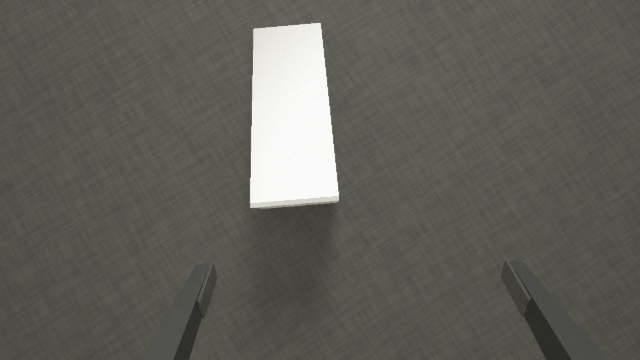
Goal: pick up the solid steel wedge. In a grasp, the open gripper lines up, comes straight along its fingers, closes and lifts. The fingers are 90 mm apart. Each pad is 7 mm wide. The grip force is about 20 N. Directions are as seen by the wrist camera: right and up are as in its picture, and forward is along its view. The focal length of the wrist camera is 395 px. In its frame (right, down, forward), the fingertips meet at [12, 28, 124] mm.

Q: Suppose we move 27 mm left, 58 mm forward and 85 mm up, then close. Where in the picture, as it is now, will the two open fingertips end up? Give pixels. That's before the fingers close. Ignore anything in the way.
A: [189, 56] and [384, 54]

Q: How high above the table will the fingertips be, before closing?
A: 38 mm

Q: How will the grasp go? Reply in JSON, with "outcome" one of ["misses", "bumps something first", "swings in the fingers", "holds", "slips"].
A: {"outcome": "misses"}
